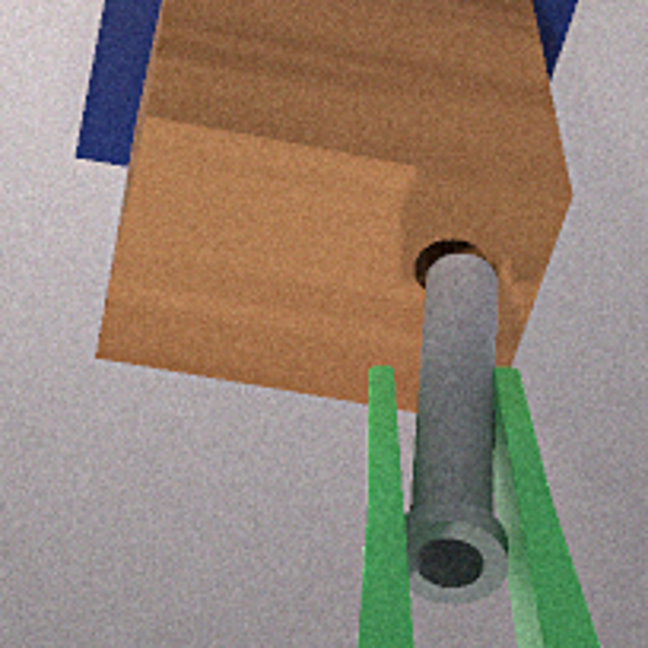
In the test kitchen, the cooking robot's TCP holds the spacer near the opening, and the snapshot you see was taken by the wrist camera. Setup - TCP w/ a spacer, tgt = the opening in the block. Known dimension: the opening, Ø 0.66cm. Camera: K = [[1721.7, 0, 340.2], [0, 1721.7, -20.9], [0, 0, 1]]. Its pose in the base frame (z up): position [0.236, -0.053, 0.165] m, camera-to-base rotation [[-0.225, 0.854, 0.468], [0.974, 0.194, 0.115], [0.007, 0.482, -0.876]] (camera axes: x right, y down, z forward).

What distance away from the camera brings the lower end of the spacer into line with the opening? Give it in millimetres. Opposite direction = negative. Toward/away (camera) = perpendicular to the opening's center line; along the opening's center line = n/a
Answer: -0.4
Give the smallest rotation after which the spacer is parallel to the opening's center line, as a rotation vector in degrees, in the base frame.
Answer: [-5, -1, 0]
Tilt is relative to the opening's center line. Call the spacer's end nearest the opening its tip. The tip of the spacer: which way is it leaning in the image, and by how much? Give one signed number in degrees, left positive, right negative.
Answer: -5°
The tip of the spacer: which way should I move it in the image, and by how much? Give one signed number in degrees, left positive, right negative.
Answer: 5°
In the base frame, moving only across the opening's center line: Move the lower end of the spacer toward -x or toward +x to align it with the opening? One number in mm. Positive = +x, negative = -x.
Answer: 0.0
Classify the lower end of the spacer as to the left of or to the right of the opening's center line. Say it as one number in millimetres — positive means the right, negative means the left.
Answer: 0.9
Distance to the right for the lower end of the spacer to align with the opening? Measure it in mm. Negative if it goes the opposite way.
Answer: -0.9
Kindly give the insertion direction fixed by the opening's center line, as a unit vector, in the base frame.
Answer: [0.00, 0.00, -1.00]
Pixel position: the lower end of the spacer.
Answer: (461, 281)
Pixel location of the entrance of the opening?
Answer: (450, 268)
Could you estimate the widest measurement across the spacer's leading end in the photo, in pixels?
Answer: 71 px
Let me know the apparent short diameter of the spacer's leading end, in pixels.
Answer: 55 px
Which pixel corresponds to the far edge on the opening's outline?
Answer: (453, 297)
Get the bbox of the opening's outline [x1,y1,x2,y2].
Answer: [414, 239, 486, 297]
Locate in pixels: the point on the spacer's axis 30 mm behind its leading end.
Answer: (450, 541)
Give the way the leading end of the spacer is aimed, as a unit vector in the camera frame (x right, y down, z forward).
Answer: [0.09, -0.48, 0.87]
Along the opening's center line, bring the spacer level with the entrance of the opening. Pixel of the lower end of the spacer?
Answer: (460, 270)
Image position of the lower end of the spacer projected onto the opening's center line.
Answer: (451, 279)
